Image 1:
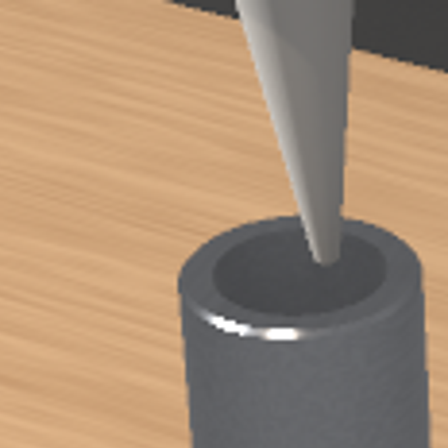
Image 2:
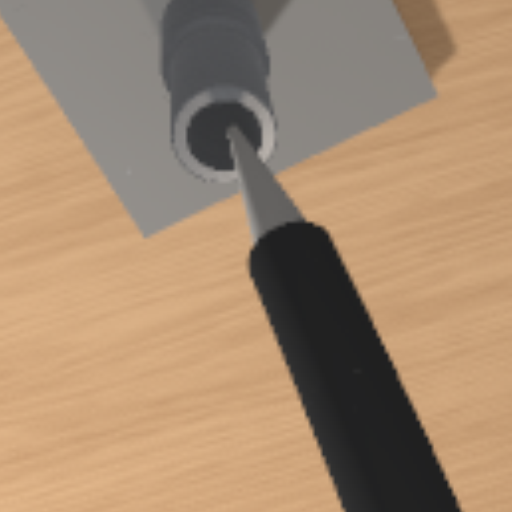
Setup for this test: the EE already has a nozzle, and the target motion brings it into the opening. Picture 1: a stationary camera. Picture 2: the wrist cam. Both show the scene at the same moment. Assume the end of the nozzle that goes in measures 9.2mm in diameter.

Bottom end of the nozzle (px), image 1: (326, 254)
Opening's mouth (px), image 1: (300, 271)
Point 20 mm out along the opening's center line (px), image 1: (282, 5)
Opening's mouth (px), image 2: (224, 136)
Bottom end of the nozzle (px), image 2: (233, 130)
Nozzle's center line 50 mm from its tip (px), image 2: (332, 350)
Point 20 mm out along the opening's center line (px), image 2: (231, 188)
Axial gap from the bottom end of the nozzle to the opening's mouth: 1.3 mm
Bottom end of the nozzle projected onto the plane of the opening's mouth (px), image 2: (232, 127)
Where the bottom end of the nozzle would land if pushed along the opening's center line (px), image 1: (327, 271)
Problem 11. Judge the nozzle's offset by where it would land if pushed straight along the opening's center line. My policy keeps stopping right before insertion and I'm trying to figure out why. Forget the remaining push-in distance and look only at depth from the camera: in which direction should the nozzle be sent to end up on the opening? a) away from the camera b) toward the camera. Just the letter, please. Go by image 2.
a
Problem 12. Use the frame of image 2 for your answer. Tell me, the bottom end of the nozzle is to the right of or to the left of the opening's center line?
Right
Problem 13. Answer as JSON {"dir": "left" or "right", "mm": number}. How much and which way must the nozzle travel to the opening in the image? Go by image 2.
{"dir": "left", "mm": 1.4}
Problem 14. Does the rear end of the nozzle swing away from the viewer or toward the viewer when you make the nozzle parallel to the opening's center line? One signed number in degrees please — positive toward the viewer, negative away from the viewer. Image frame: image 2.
14
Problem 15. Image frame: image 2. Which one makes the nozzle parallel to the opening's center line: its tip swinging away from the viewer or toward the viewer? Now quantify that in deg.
Away, 14°
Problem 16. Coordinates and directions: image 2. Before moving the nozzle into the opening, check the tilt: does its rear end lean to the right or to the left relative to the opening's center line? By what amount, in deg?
Right, 10°
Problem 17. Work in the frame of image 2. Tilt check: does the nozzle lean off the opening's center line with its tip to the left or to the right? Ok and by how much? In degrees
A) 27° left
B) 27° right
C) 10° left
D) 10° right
C
